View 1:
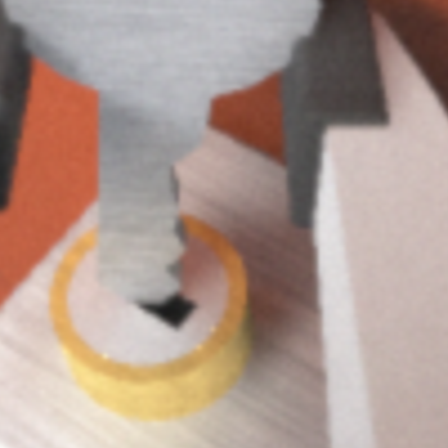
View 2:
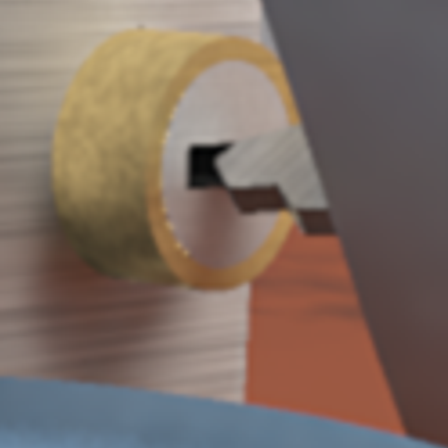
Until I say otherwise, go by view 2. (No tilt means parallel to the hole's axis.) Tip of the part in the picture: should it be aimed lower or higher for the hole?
lower

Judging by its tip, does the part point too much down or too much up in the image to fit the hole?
up

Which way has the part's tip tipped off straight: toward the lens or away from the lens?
Away from the lens, by 5°.

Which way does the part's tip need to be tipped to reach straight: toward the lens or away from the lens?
Toward the lens, by 5°.

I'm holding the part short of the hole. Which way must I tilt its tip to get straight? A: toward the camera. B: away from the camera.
A

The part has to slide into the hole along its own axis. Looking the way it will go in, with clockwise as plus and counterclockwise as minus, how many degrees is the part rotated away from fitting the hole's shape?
-35°

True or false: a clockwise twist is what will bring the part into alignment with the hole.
True

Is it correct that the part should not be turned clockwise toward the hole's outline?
No
